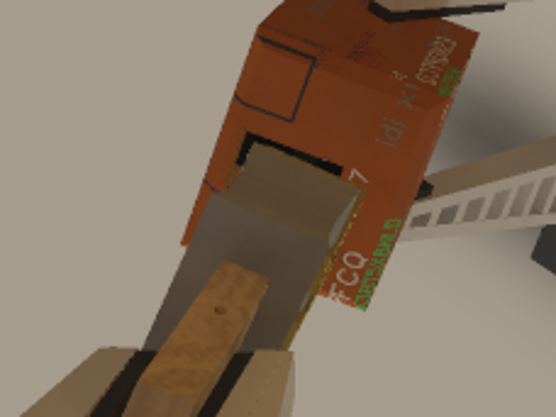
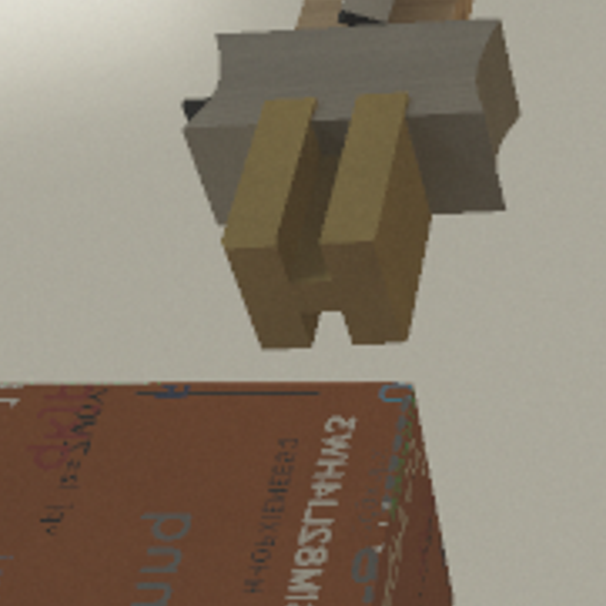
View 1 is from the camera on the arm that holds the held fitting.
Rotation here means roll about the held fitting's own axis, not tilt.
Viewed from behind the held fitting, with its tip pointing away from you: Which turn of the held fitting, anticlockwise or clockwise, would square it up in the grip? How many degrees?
25 degrees anticlockwise
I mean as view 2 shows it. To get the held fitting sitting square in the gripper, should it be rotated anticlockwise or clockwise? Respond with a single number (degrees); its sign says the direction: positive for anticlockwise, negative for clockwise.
-25
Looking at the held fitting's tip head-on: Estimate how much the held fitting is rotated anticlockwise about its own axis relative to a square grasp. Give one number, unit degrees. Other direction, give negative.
25
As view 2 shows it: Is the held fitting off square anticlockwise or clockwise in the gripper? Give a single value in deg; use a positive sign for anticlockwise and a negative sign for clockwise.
25
